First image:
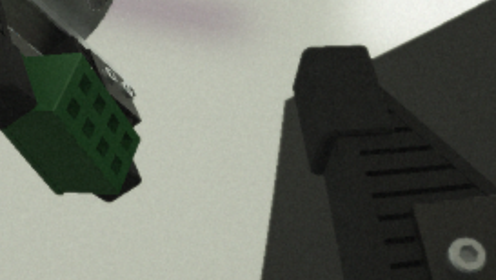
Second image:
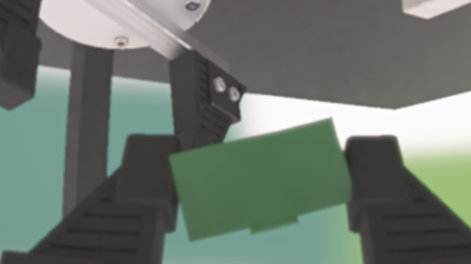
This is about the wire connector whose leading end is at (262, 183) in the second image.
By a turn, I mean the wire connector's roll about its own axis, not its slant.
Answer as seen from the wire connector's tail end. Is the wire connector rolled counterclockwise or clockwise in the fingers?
Counterclockwise

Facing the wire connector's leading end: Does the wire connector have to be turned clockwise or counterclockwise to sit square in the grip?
Counterclockwise
